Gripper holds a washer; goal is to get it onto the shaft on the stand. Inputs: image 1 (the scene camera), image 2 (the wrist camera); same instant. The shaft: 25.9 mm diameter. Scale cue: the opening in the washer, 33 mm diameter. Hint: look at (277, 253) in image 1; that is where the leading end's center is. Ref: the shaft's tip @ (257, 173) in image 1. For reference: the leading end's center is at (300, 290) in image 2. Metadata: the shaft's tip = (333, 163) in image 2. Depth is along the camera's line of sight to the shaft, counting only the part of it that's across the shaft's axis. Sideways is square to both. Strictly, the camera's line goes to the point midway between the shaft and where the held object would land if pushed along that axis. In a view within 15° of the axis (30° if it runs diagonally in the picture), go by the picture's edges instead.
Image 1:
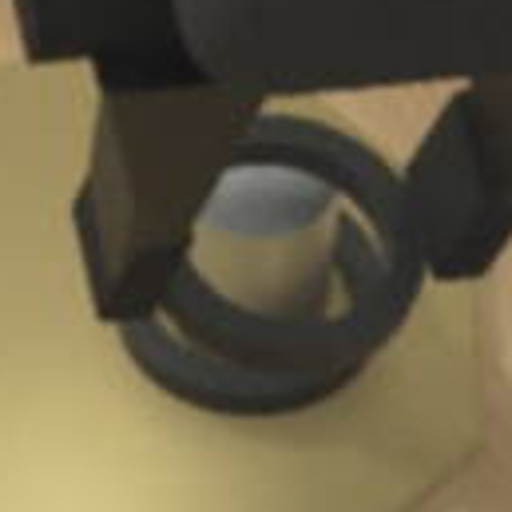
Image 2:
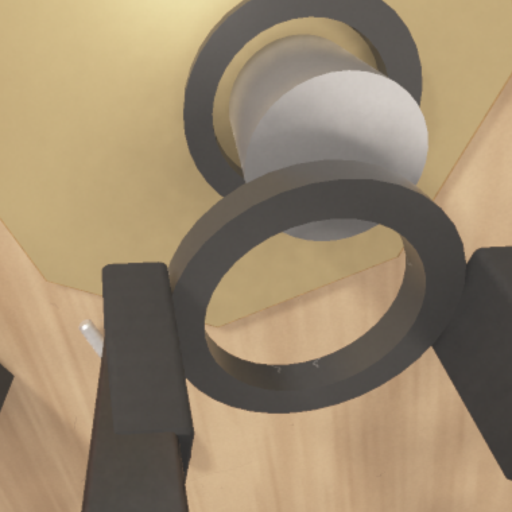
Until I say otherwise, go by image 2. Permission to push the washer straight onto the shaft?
No. Tilt the washer's back end 5° left and 8° closer to the camera, pivoting on its leading end. Move the washer 12 mm right and 15 mm closer to the camera. Then push it straight on.

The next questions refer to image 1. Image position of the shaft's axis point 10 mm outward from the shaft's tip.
(260, 133)

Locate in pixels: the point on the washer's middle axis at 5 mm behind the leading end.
(284, 234)

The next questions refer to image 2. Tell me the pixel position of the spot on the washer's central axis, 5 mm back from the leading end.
(311, 310)

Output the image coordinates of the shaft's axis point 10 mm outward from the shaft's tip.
(351, 189)

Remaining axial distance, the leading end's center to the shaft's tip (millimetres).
5 mm

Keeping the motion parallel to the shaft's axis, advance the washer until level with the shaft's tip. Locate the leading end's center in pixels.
(295, 274)

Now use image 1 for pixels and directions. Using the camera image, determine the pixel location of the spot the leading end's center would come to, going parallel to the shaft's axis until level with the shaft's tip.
(276, 272)

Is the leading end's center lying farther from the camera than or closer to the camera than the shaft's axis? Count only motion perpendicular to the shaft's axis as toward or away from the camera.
Closer

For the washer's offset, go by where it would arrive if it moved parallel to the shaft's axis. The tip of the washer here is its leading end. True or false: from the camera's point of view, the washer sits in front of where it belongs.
True
